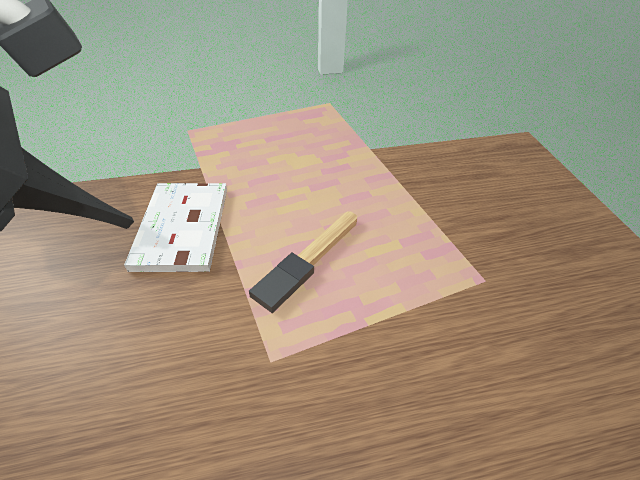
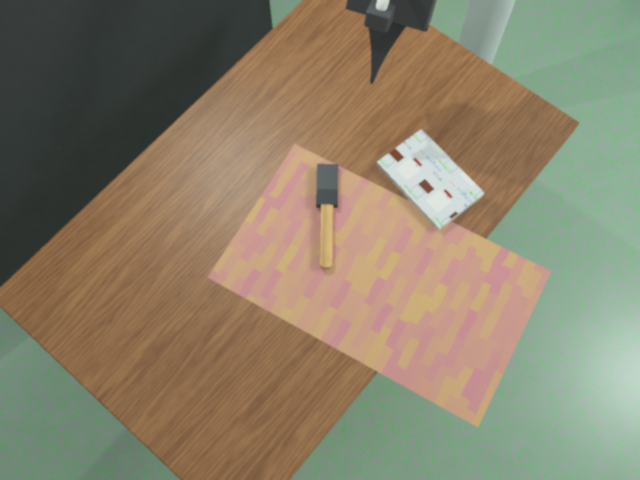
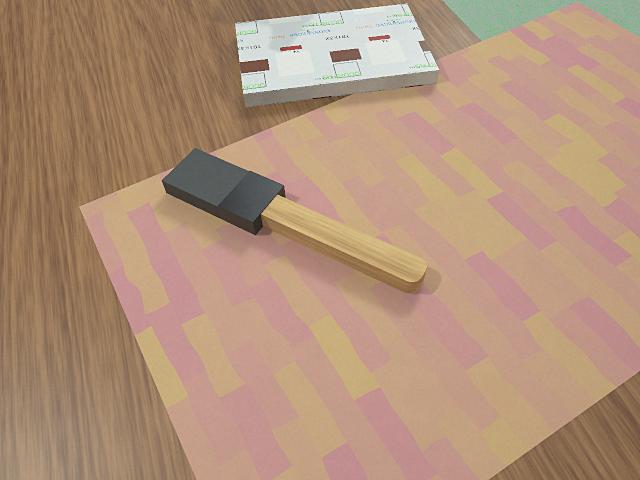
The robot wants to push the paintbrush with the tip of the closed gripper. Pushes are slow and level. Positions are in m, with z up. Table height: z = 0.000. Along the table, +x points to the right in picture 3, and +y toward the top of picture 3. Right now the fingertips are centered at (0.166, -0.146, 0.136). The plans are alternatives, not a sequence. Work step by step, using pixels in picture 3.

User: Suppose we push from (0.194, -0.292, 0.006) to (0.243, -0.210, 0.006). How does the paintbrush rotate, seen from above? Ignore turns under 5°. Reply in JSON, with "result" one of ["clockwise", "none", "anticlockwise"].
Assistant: Center of mass: (274, 212)
Path: (169, 238) to (260, 141)
Looking along the push, its line passes 0.044 m left of the center of mass.
Pushing on the left turns it clockwise.
Answer: {"result": "clockwise"}

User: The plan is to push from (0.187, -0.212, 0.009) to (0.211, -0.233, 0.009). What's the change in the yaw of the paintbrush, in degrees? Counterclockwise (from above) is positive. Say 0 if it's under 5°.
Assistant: Center of mass: (274, 212)
Path: (178, 142) to (209, 164)
The line of the push goes through the center of mass.
That leaves almost no lever to turn it.
Answer: 0

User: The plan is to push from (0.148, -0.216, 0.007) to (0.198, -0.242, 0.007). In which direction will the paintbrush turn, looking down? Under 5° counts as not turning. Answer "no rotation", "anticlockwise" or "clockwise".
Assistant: Center of mass: (274, 212)
Path: (120, 149) to (187, 176)
The line of the push goes through the center of mass.
That leaves almost no lever to turn it.
Answer: no rotation

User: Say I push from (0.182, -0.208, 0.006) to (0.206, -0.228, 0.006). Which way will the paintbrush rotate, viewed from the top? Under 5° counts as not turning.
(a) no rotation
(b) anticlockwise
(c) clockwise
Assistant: Center of mass: (274, 212)
Path: (172, 142) to (203, 162)
Looking along the push, its line passes 0.002 m left of the center of mass.
That leaves almost no lever to turn it.
Answer: a

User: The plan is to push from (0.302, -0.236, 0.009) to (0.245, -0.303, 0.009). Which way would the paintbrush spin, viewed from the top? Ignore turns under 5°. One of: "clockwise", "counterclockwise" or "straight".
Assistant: Center of mass: (274, 212)
Path: (348, 164) to (253, 248)
Looking along the push, its line passes 0.011 m left of the center of mass.
Pushing on the left turns it clockwise.
Answer: clockwise

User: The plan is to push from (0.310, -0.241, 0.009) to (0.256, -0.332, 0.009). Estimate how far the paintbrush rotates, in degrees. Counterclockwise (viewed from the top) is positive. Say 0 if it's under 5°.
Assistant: Center of mass: (274, 212)
Path: (360, 170) to (269, 291)
Looking along the push, its line passes 0.030 m left of the center of mass.
Pushing on the left turns it clockwise.
Answer: -41

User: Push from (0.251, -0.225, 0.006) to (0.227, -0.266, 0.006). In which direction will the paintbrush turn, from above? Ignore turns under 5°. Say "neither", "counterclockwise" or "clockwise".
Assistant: Center of mass: (274, 212)
Path: (270, 158) to (228, 204)
Looking along the push, its line passes 0.029 m right of the center of mass.
Pushing on the right turns it counterclockwise.
Answer: counterclockwise

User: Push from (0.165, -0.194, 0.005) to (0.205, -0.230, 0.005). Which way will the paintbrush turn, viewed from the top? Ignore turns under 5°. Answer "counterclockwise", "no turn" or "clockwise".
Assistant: Center of mass: (274, 212)
Path: (152, 129) to (202, 165)
Looking along the push, its line passes 0.002 m right of the center of mass.
That leaves almost no lever to turn it.
Answer: no turn
